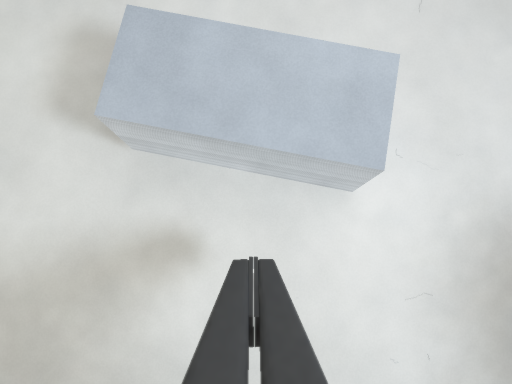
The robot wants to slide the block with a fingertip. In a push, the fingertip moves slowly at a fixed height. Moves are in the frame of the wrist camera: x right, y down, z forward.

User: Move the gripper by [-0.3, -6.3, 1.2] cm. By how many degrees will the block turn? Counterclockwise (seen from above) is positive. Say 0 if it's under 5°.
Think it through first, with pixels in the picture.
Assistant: The push goes from [253, 270] to [247, 107].
In the picture, it goes mostly up.
The center of mass is at [250, 107]. Projected to the push's height, it's at [250, 97].
The push's line passes through the center of mass.
Pushing up, through the center of mass, slides it with almost no turn.
Answer: 0
